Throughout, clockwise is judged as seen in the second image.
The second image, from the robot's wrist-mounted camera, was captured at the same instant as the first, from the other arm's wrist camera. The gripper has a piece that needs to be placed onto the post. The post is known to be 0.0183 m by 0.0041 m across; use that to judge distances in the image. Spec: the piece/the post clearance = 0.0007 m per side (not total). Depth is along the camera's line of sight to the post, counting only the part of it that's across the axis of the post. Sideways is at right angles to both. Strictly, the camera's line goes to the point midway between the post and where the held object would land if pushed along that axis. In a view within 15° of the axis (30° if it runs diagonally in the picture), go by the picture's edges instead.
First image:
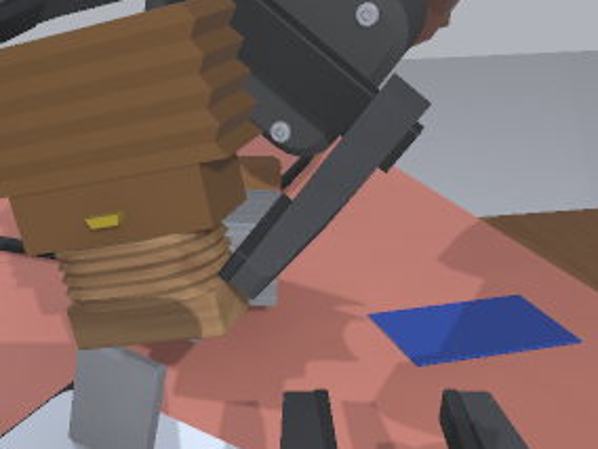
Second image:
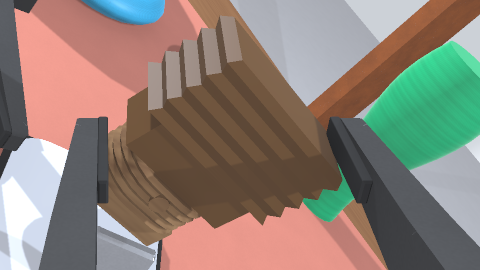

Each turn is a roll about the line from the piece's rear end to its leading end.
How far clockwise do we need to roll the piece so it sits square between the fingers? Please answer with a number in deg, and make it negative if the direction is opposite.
-4.3
